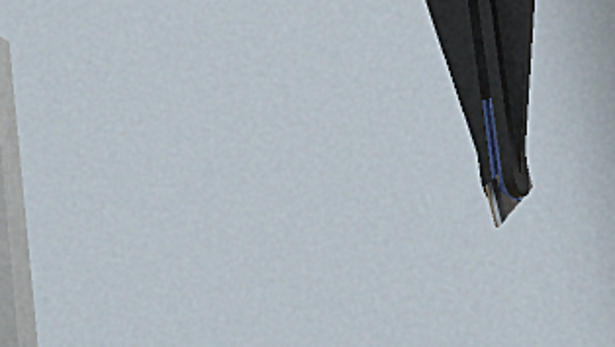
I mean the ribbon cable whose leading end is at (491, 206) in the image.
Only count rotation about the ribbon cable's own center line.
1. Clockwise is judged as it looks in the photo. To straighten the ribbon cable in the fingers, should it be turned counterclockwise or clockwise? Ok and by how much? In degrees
counterclockwise, 5°
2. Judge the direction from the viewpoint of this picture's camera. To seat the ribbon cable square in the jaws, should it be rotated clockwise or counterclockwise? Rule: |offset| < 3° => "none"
counterclockwise
